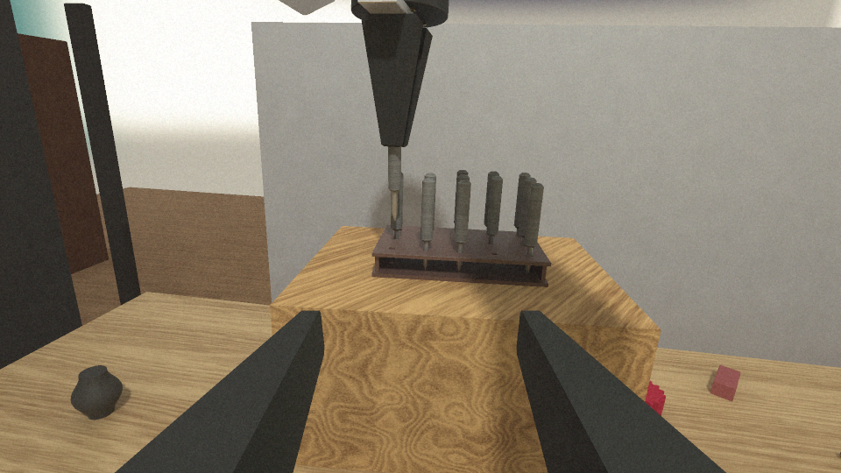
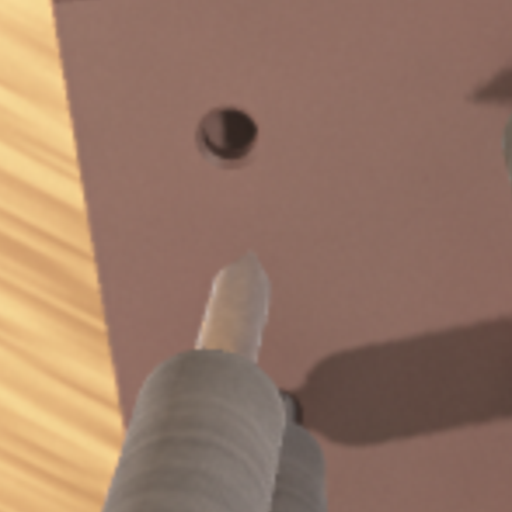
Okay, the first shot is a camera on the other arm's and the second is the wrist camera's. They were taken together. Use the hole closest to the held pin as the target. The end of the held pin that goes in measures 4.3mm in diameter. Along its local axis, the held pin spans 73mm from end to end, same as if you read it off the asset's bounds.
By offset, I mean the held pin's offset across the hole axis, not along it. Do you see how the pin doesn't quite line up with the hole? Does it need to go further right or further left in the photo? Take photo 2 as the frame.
It needs to go further left.
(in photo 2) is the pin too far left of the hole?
no
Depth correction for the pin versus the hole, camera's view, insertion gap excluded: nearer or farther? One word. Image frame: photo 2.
nearer
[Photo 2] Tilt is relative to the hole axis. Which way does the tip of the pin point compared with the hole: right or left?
Right
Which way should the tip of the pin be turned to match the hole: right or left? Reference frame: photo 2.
Left
